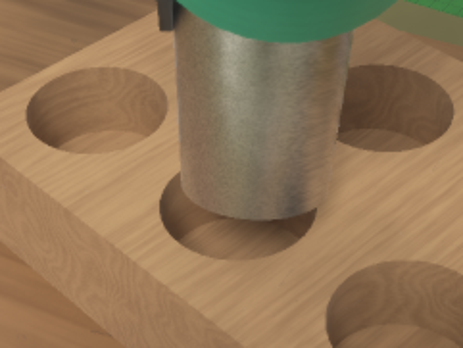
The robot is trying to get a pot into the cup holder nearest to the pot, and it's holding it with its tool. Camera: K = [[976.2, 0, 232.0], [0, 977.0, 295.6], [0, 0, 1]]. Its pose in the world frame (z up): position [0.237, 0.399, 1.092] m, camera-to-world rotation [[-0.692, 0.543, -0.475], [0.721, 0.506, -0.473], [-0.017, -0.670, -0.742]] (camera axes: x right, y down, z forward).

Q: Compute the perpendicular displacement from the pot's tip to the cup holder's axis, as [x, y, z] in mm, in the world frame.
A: [-0.6, -7.1, 0.0]
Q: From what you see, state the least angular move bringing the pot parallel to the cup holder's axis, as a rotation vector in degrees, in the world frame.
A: [-8, 13, 0]
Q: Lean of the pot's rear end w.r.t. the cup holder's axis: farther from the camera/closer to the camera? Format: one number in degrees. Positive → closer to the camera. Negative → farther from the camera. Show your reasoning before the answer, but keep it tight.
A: If it were straight, the pot would be seen about 49° from end-on
It's seen about 63° from end-on
Its rear end leans 63 - 49 = 14° farther from the camera, so its tip points closer to the camera
Answer: -14
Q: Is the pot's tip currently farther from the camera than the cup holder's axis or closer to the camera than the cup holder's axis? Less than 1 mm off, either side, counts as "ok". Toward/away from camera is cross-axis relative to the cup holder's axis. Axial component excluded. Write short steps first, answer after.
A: Tip at (254, 184), cup holder at (238, 204)
Gap along the axis ≈ 12.1 mm
Pushed straight in, it lands at (254, 216)
Its miss has a component of 12.7 px closer to the camera
Scale that way ≈ 2.38 px/mm
Offset = 12.7 / 2.38 = 5.3 mm
Answer: closer
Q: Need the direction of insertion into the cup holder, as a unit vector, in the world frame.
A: [0.00, 0.00, -1.00]
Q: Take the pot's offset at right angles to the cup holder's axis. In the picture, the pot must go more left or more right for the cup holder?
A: More left
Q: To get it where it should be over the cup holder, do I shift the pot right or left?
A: left
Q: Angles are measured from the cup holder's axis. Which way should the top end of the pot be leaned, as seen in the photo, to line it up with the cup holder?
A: Left
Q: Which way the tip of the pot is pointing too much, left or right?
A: It points too much to the left.
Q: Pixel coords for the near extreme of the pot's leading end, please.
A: (256, 219)
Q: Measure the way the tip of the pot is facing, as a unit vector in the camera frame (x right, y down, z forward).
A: [-0.04, 0.84, 0.55]
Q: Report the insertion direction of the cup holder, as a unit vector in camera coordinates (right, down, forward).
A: [0.02, 0.67, 0.74]
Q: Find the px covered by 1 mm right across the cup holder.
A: 3.5
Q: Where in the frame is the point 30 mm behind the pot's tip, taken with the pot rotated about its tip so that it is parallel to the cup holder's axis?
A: (254, 95)
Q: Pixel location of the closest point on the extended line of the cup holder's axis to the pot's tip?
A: (237, 172)
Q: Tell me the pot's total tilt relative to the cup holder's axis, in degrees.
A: 15°
